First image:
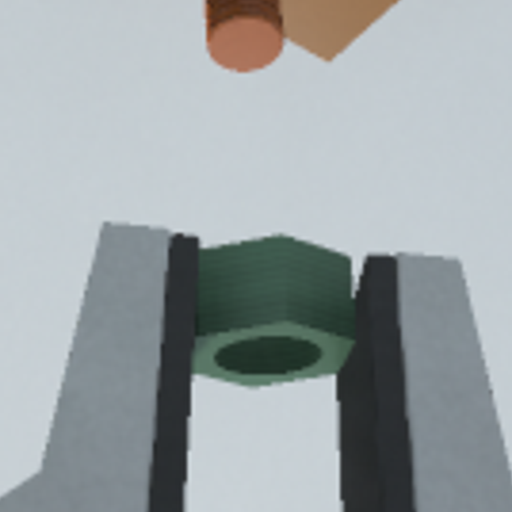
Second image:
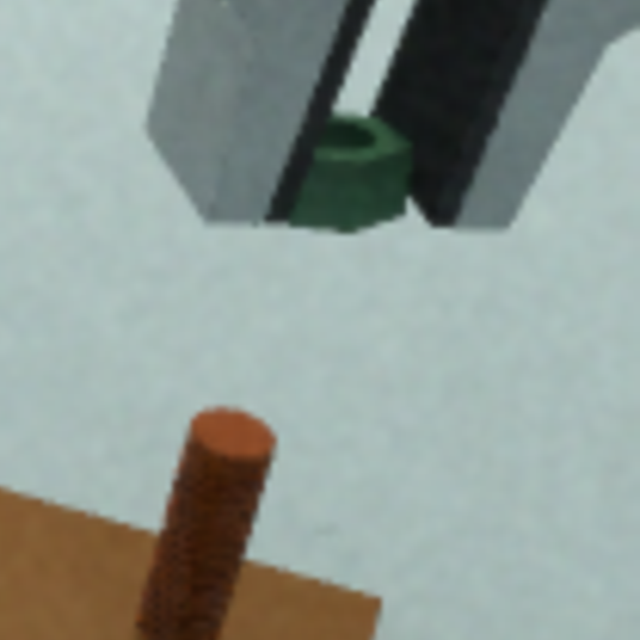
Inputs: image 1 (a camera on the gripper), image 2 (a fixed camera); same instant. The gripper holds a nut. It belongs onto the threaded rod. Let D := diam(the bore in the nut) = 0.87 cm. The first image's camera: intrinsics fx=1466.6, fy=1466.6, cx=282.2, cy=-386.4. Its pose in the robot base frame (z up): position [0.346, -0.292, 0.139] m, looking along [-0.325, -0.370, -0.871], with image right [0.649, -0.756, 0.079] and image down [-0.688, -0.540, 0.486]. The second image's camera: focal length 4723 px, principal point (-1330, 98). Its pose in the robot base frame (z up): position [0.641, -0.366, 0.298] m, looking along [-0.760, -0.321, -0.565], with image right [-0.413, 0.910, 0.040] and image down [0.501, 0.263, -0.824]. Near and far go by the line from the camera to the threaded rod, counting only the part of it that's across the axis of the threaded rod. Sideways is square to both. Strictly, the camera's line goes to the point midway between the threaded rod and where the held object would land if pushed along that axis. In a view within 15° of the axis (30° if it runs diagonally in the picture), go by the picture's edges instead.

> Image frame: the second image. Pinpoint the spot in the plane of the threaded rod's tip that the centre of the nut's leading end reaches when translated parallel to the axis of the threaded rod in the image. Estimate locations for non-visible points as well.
(246, 447)
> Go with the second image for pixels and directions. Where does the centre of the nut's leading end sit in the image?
(316, 206)
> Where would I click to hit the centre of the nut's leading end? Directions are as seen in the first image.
(265, 269)
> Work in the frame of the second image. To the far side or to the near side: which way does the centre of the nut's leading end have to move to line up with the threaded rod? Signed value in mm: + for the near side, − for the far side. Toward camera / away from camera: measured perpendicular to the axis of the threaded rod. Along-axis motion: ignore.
-1.8
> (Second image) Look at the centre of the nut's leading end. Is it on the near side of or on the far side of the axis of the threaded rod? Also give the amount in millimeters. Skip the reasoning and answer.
near side, 1.8 mm
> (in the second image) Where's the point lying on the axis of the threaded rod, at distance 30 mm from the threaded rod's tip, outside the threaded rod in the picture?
(310, 166)
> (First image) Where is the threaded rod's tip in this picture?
(245, 45)
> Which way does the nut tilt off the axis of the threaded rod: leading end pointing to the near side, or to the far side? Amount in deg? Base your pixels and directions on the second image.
near side, 13°
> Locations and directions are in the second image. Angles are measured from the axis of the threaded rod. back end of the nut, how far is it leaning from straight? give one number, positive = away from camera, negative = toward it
+13°
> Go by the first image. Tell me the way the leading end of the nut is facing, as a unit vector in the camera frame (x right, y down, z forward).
[-0.04, -0.70, 0.71]
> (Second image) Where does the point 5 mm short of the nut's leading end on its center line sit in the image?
(322, 153)
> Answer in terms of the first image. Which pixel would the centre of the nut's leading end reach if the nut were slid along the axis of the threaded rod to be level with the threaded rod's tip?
(246, 28)
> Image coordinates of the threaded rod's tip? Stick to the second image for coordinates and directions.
(234, 431)
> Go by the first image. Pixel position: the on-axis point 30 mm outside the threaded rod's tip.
(266, 317)
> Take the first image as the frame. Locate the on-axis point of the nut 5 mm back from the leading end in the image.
(267, 332)
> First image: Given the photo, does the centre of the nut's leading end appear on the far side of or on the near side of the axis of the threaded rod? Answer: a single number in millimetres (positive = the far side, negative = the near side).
-2.3
